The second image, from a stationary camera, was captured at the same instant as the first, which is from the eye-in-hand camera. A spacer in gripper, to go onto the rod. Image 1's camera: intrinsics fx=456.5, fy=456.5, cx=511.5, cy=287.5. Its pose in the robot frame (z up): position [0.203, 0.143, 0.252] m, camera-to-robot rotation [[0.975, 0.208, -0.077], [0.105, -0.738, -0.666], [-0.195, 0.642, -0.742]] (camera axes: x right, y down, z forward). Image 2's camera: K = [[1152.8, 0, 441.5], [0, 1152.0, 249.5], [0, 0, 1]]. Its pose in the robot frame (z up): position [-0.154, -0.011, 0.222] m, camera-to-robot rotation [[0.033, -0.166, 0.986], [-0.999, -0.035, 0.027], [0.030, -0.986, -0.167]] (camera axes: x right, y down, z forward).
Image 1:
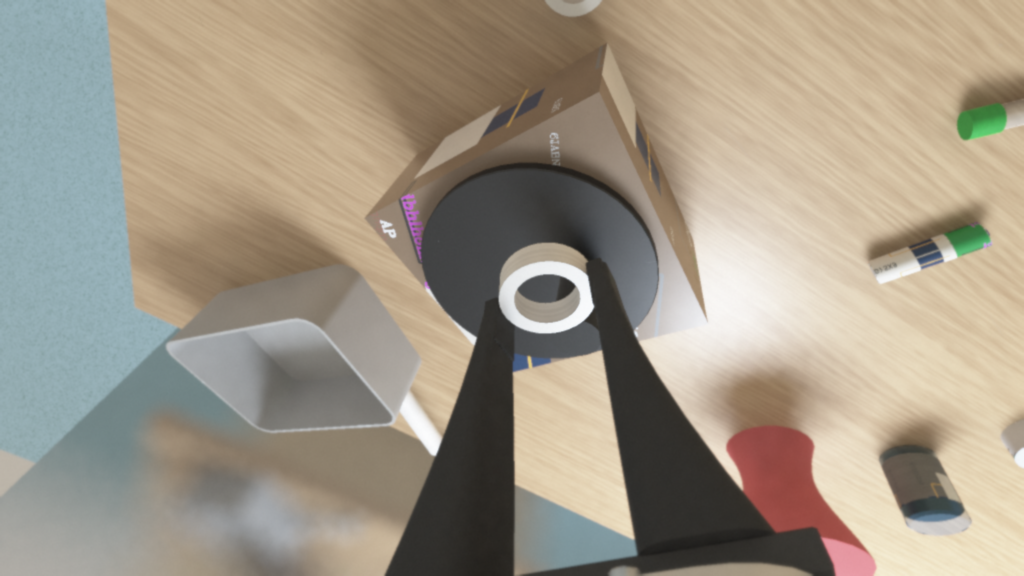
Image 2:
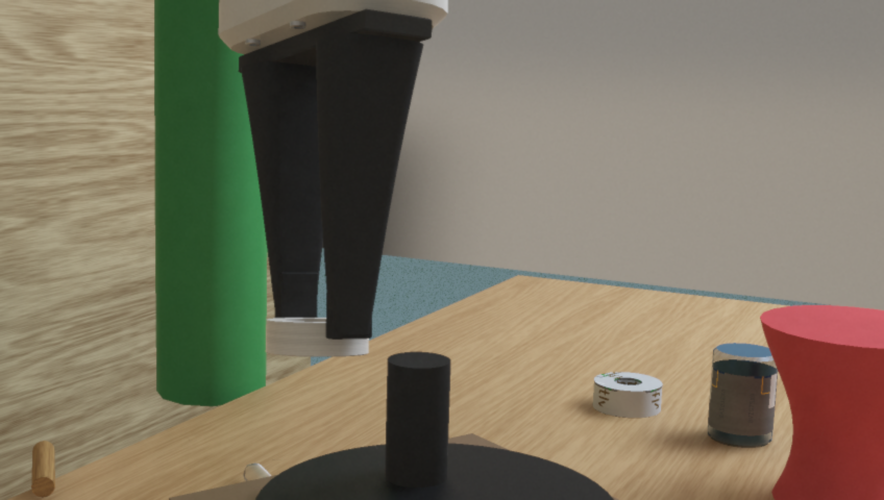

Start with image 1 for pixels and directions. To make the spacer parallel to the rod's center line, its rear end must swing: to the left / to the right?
Left

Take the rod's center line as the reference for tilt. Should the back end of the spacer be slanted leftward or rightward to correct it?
It should be slanted leftward.

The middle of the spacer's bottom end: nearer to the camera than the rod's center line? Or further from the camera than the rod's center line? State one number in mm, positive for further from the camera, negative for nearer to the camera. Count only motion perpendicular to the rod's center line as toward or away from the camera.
-32.7
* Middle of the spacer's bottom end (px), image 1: (545,279)
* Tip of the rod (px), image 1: (575,338)
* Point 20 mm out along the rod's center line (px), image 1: (570,377)
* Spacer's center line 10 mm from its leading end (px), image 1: (547,298)
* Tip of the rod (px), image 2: (419,359)
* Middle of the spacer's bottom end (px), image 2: (317,352)
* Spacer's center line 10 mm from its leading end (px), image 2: (317,321)
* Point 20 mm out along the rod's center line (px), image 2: (420,301)
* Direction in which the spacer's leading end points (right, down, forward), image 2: [-0.02, 1.00, -0.01]
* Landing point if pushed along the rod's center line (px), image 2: (317,369)
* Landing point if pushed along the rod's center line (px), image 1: (547,270)

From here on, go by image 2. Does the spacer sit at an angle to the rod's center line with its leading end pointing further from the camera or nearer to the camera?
Nearer

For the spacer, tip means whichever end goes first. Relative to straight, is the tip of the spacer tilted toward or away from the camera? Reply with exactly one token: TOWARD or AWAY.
TOWARD
